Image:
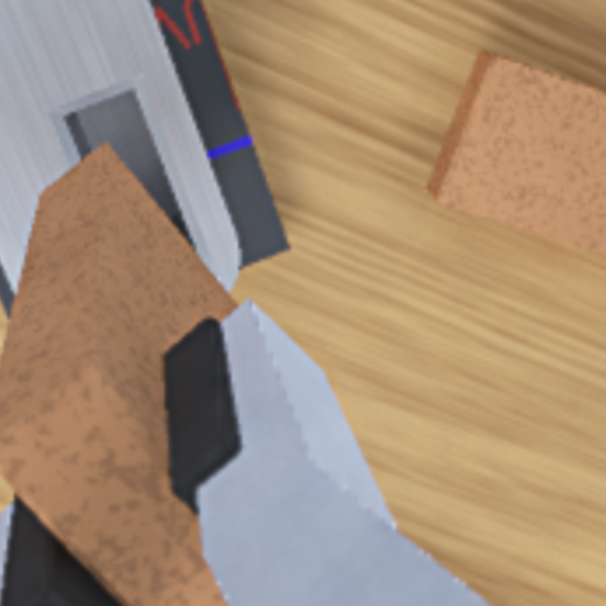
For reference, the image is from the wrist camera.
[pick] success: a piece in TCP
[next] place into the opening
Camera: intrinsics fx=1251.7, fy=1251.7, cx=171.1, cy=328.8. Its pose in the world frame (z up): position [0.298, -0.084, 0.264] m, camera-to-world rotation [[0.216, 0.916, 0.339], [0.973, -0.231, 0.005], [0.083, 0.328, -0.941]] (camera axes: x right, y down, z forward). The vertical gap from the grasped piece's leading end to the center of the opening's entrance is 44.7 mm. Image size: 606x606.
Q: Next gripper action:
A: Swing the piece's tail end 2.7° right, pivoting on its tip. Turn it 17.2° clockwise, as seen from its tail end. Shift the piece 0.7 mm right and 2.3 mm down in the image. Then push it straight in.

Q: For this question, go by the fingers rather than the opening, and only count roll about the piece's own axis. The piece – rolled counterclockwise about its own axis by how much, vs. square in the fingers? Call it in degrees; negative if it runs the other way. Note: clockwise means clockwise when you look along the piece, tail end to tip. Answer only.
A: -5.7

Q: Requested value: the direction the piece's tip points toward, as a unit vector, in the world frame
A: [-0.02, 0.05, -1.00]

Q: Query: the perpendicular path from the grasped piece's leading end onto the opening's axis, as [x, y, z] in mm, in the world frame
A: [2.4, 0.2, 0.0]

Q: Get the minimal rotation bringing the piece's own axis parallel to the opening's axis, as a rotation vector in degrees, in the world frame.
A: [-3, -1, 0]

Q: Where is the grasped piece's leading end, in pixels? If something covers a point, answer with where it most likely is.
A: (149, 258)

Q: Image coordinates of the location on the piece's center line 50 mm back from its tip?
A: (159, 415)

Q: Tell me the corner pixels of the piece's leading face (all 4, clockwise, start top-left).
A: (50, 192), (104, 149), (244, 321), (191, 359)

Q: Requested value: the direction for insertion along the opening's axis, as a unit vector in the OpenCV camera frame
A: [-0.08, -0.33, 0.94]

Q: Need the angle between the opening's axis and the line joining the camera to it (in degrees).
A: 13.6°

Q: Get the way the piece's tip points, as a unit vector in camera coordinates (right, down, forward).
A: [-0.04, -0.36, 0.93]

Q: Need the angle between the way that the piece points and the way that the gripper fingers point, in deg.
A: 4.6°

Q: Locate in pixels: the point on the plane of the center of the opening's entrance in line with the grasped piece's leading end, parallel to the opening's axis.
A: (131, 184)
